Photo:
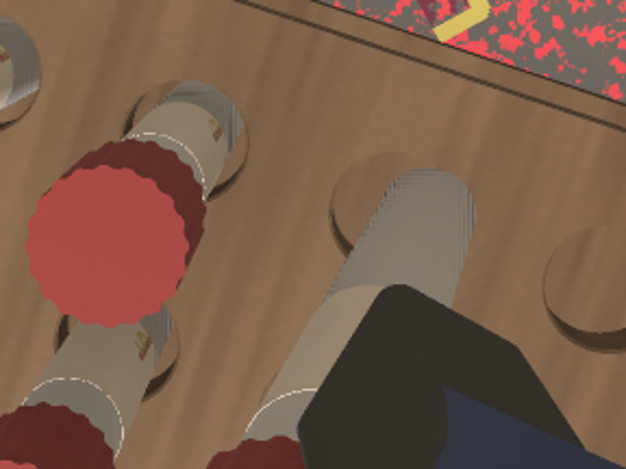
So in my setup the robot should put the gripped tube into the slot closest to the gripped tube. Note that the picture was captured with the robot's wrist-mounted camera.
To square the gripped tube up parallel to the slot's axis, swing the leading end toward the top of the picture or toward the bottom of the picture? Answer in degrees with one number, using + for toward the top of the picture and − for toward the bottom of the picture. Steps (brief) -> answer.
Leading end at (429, 211)
20 mm back along its center line: (409, 256)
If it were straight, that would be at (439, 250)
The difference has a component of 6.8 px toward the bottom of the picture
At about 10.79 px/mm, that's 6.8 / 10.79 = 0.6 mm
Its rear end leans asin(0.6 / 20) = 2° that way, so its leading end points toward the top of the picture
=> -2

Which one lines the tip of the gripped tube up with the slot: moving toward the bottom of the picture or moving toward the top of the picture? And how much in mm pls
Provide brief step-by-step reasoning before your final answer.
Leading end at (429, 211), slot at (394, 214)
Gap along the axis ≈ 2.1 mm
Pushed straight in, it lands at (428, 207)
Its miss has a component of 7.2 px toward the top of the picture
Scale that way ≈ 9.43 px/mm
Offset = 7.2 / 9.43 = 0.8 mm
=> 0.8 mm down

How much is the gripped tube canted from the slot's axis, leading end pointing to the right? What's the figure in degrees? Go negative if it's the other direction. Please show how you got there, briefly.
Leading end at (429, 211)
20 mm back along its center line: (409, 256)
If it were straight, that would be at (439, 250)
The difference has a component of 29.3 px to the left
At about 11.11 px/mm, that's 29.3 / 11.11 = 2.6 mm
Its rear end leans asin(2.6 / 20) = 7° that way, so its leading end points to the right
=> 7
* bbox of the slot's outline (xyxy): [331, 152, 458, 275]
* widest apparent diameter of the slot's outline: 127 px
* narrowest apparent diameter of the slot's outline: 123 px
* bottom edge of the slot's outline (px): (393, 275)
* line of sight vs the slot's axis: 10°
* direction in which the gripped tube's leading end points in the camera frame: [0.25, -0.12, 0.96]
